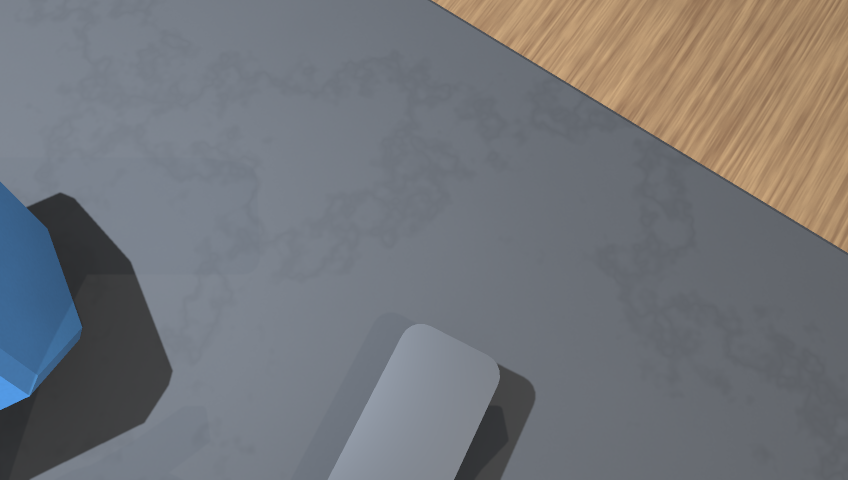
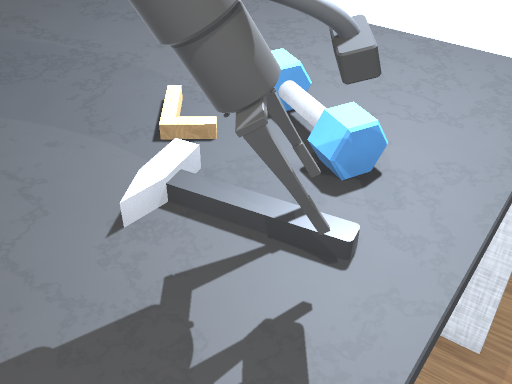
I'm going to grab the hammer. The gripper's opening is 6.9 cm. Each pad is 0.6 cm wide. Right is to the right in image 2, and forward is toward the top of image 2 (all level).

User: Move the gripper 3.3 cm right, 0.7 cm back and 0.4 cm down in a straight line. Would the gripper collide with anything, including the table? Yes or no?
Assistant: No
